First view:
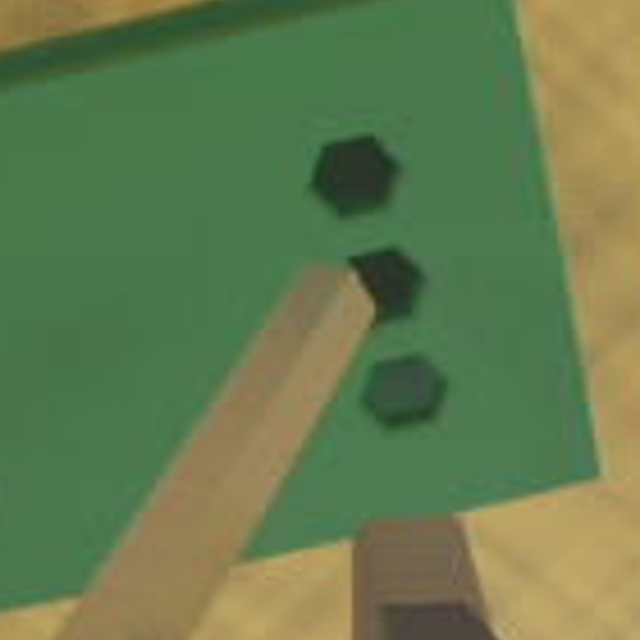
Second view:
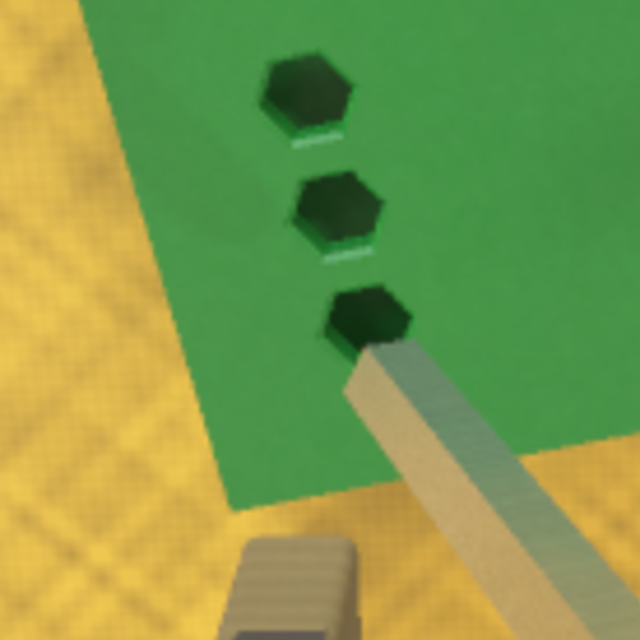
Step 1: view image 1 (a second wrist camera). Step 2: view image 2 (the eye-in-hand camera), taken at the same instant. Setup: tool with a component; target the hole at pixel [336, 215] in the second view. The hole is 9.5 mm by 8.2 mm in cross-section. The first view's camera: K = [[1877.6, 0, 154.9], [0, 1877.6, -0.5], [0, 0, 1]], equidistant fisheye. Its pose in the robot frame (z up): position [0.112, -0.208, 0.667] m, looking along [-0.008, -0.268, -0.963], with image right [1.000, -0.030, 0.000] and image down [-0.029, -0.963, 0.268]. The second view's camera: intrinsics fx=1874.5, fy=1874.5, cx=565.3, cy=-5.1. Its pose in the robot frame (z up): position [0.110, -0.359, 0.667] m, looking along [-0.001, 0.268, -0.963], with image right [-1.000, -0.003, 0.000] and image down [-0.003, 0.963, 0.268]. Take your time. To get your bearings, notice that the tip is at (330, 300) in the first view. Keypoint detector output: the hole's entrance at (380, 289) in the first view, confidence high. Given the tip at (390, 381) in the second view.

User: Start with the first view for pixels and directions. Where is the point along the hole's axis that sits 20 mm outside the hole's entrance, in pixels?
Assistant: (404, 378)
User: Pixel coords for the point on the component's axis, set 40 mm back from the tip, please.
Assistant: (173, 556)
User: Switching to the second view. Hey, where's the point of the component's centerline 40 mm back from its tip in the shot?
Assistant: (547, 583)
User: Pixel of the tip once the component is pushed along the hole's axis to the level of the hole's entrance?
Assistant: (407, 290)
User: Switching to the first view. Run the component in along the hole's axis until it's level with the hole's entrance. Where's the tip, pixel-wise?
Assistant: (313, 218)
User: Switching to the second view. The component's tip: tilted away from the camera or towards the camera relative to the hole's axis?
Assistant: away
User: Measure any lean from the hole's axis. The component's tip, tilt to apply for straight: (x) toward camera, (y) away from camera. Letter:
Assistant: x
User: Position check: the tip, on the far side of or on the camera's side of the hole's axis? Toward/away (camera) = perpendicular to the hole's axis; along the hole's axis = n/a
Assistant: far side
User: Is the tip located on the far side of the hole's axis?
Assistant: yes
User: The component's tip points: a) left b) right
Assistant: a
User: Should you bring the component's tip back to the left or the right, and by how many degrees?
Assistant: The right, 20°
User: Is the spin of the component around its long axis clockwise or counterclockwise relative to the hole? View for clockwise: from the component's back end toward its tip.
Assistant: clockwise
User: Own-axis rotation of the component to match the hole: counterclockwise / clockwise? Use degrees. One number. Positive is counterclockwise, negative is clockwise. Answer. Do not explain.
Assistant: 12
